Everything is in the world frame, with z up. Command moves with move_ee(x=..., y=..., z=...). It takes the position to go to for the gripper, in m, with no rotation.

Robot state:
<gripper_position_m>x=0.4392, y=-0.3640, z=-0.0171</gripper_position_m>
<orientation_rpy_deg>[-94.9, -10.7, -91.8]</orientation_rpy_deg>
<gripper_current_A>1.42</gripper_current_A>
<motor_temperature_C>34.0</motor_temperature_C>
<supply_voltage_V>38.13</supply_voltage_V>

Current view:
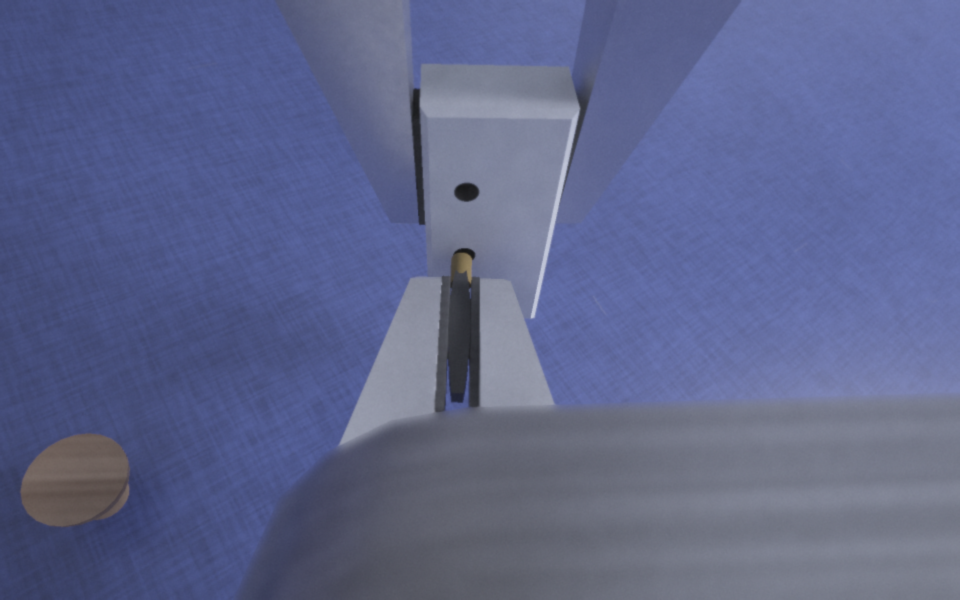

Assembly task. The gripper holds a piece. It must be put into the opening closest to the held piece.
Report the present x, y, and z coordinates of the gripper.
x=0.4392, y=-0.3640, z=-0.0171
